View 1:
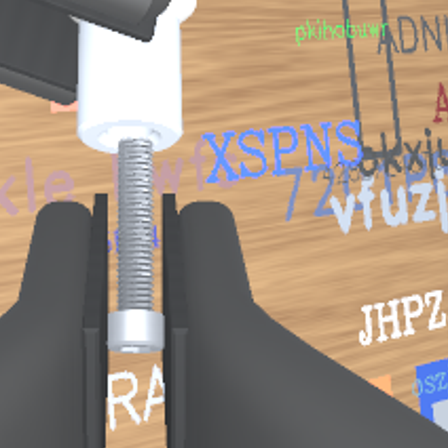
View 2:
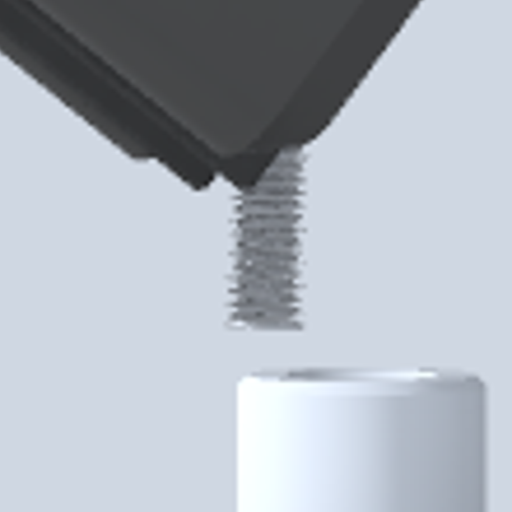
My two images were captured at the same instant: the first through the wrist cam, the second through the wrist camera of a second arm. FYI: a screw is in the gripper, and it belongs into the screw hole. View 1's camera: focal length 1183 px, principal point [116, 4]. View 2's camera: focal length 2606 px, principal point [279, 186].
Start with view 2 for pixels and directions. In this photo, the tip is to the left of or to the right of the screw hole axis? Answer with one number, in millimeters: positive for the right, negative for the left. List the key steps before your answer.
Tip at [264, 328], screw hole at [361, 374]
Gap along the axis ≈ 1.7 mm
Pushed straight in, it lands at [264, 376]
Its miss has a component of 96.9 px to the left
Scale that way ≈ 27.76 px/mm
Offset = 96.9 / 27.76 = 3.5 mm
Final answer: -3.5
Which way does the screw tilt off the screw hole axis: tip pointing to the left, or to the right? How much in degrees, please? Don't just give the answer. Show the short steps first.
Tip at [264, 328]
10 mm back along its center line: [274, 50]
If it were straight, that would be at [263, 49]
The difference has a component of 10.7 px to the right
At about 27.83 px/mm, that's 10.7 / 27.83 = 0.4 mm
Its tail end leans asin(0.4 / 10) = 2° that way, so its tip points to the left
Final answer: left, 2 deg
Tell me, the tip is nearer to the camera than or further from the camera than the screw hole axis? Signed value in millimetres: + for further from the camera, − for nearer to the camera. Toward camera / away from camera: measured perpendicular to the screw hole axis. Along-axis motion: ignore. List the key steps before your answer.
View 2: tip at [264, 328], screw hole at [361, 374]
View 1: tip at [135, 141], screw hole at [129, 137]
Let g be the gap along the axis, d the offset away from view 2's camera, and s the offset to the right in view 2
s ≈ -3.5 mm
In view 2 it looks 1.7 mm out along the axis: 1.0 g + 0.07 d = 1.7
In view 1 it looks 0.5 mm across the axis (right is positive): 0.94 d - 0.33 s = 0.5
Solving: g = 1.7 mm, d = -0.7 mm
Final answer: -0.7
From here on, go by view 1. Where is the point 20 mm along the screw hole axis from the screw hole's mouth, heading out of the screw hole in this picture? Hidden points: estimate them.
[129, 378]
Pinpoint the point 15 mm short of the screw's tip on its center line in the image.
[135, 327]
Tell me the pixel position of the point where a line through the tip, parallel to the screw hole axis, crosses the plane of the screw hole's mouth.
[135, 122]
